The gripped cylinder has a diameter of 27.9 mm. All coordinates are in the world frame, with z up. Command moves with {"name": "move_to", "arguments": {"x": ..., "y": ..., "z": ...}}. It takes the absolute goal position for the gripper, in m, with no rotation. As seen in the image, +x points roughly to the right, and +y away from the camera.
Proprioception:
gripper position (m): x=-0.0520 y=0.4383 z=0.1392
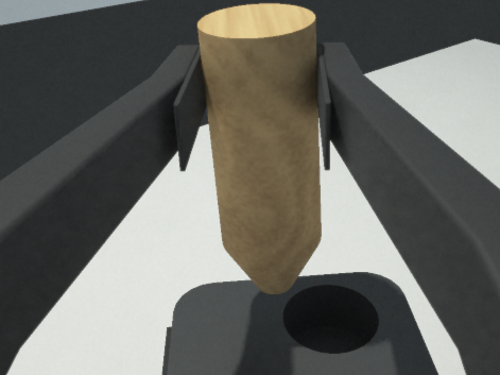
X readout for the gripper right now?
-0.0520

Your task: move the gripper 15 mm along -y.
{"name": "move_to", "arguments": {"x": -0.0520, "y": 0.4233, "z": 0.1392}}

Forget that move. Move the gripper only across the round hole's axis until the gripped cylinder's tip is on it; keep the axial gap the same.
{"name": "move_to", "arguments": {"x": -0.0360, "y": 0.4359, "z": 0.1392}}
